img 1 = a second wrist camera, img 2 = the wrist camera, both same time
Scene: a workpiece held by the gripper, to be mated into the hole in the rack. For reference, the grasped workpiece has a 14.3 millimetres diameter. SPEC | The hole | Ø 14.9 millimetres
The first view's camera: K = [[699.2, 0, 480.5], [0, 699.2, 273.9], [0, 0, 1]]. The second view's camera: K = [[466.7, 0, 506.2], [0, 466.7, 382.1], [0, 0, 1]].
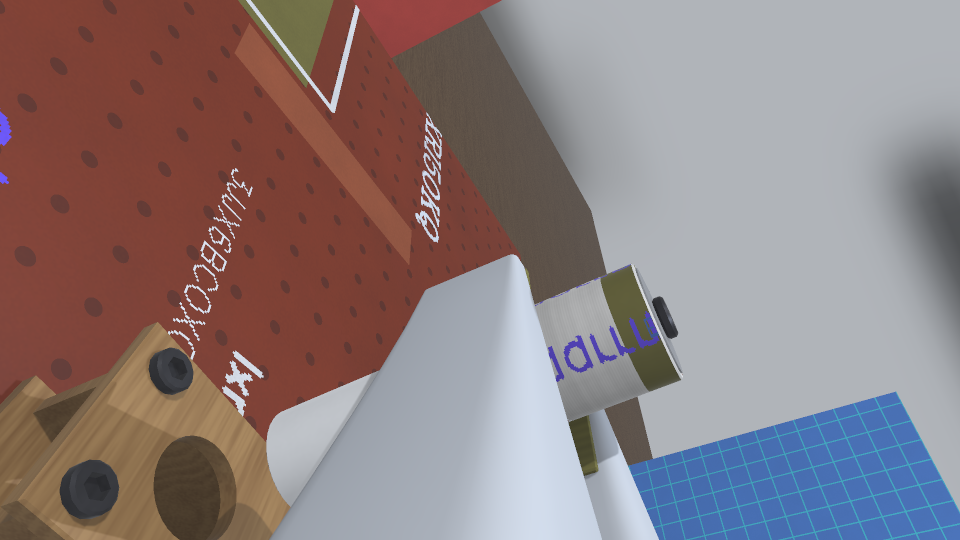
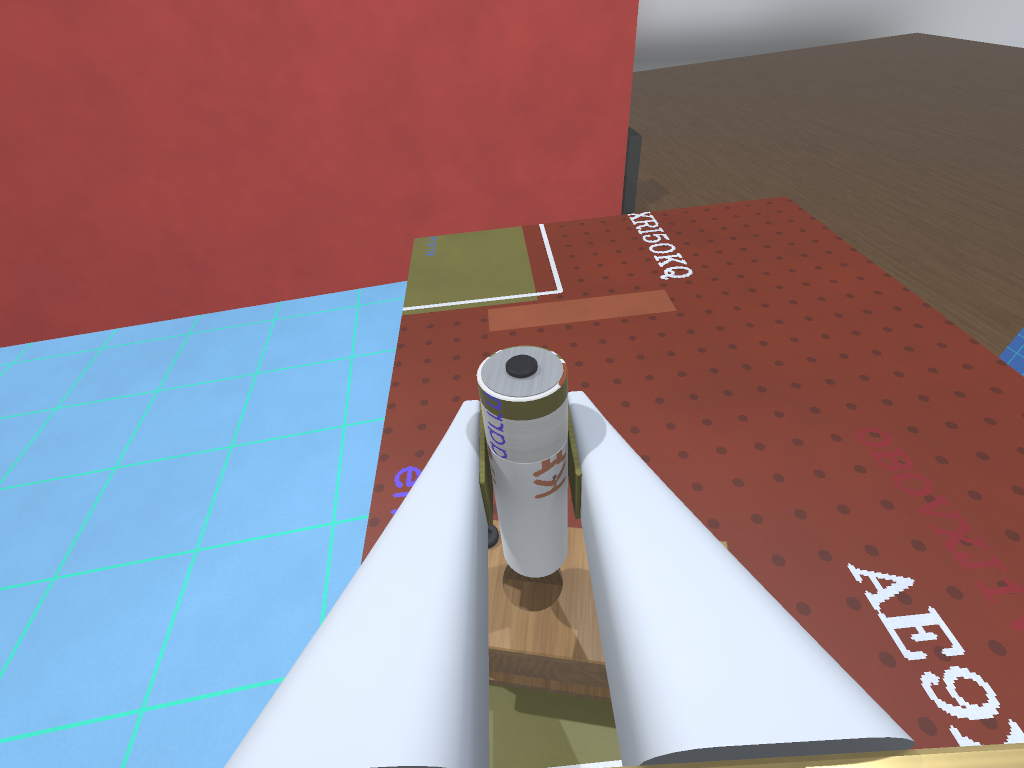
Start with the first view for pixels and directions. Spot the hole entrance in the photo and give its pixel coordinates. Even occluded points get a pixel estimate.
(197, 489)
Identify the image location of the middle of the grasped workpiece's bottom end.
(299, 463)
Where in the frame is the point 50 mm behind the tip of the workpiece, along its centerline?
(659, 319)
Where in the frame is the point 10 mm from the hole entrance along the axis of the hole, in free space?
(255, 470)
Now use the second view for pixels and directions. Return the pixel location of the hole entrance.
(532, 580)
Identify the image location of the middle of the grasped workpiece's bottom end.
(535, 548)
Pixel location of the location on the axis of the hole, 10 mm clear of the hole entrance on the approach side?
(530, 561)
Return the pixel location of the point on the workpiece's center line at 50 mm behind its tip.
(521, 369)
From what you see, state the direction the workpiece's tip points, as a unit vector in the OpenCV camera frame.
[0.08, 0.78, 0.62]
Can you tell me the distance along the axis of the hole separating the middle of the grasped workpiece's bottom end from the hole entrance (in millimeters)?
16.3 mm
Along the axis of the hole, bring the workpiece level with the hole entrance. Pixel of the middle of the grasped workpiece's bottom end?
(538, 580)
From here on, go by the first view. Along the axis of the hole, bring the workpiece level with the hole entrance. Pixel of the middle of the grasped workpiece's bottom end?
(204, 494)
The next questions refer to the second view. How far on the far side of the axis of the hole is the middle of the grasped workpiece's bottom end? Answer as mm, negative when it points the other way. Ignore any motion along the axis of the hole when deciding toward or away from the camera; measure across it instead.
-0.1
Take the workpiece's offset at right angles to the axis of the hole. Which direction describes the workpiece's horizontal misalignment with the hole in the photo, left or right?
Right
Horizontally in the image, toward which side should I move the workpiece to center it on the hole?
The left.
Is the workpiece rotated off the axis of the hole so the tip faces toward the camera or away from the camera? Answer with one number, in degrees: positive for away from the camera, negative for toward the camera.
-4
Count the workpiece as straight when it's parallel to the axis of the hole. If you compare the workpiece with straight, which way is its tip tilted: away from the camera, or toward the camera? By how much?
Toward the camera, 4 degrees
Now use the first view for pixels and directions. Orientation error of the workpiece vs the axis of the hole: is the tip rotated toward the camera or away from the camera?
toward
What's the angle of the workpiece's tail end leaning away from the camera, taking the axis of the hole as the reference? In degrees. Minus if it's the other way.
+3
